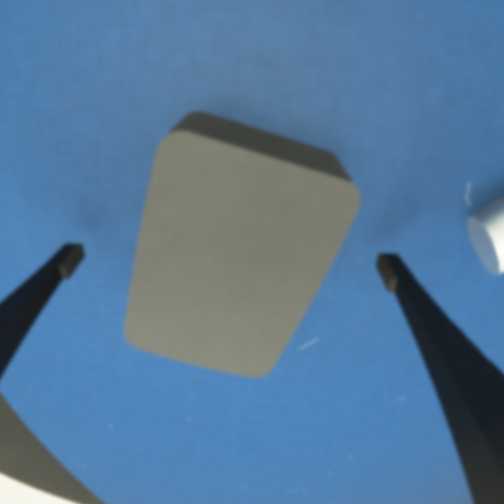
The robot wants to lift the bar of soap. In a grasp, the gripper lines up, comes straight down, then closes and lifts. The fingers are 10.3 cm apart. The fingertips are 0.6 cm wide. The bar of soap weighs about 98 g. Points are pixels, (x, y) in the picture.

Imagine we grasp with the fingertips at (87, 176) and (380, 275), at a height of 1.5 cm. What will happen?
It's held firmly, and lifts cleanly.
